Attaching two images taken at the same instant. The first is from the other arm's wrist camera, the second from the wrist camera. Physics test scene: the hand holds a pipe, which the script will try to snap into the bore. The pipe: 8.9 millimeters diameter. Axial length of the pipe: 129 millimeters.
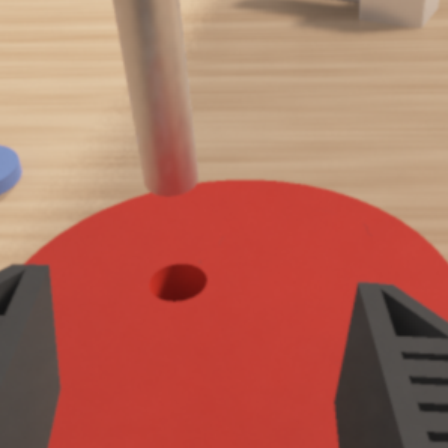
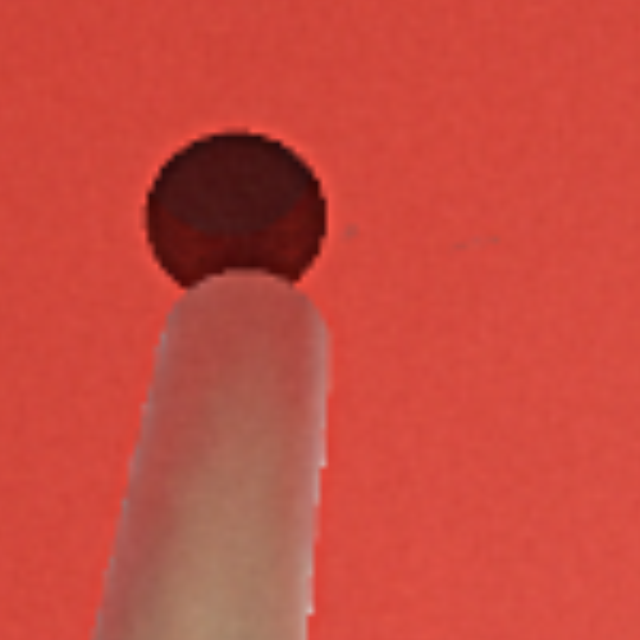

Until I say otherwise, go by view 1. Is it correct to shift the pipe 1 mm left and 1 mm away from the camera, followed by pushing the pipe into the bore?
Not yet. Swing the pipe's back end 6° away from the camera, pivoting on its tip. Then make that move, and guide it straight in.
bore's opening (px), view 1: (178, 282)
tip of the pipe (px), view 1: (171, 178)
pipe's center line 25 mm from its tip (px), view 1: (151, 37)
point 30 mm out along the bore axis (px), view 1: (155, 137)
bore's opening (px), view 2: (236, 218)
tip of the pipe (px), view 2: (245, 350)
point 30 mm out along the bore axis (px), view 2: (251, 353)
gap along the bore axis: 23 mm
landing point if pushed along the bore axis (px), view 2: (234, 248)
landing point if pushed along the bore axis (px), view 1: (186, 285)
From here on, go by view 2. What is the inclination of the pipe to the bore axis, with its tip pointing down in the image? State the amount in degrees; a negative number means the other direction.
-3
